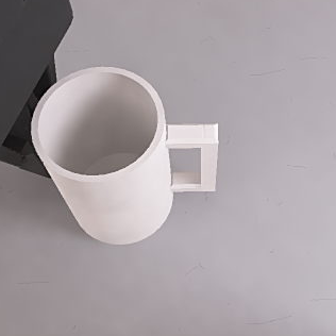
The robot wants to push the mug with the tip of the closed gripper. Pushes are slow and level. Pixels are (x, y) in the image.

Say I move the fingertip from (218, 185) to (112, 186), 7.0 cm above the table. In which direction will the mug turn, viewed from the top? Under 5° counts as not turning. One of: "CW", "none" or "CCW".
CW
